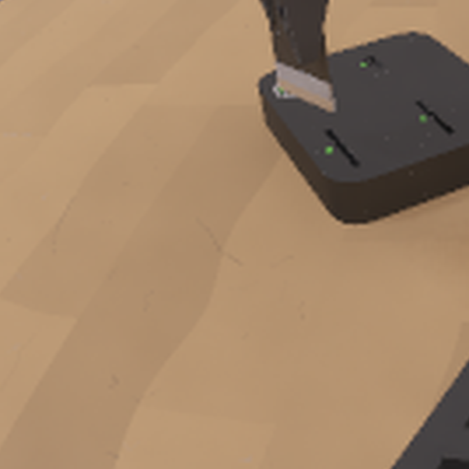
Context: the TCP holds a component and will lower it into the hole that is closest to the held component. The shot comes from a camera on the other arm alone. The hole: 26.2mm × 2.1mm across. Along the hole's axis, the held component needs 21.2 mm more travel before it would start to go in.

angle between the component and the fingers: 5 degrees
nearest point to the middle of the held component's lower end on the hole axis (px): [333, 90]
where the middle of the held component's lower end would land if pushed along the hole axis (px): [315, 155]
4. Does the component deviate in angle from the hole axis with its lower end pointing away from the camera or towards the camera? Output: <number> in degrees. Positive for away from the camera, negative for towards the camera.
+3
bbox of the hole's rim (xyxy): [324, 128, 360, 166]
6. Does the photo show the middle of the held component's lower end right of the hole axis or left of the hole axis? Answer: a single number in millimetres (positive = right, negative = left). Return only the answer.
-8.9
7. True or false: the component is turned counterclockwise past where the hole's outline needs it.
True
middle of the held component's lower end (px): [306, 99]
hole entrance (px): [341, 147]
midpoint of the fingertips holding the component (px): [297, 51]
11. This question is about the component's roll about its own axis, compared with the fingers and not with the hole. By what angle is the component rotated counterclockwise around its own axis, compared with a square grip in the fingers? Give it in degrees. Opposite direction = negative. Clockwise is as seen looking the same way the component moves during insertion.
+22
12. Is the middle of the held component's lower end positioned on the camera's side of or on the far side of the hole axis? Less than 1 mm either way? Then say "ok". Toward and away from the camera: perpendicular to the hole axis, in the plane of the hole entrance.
camera's side
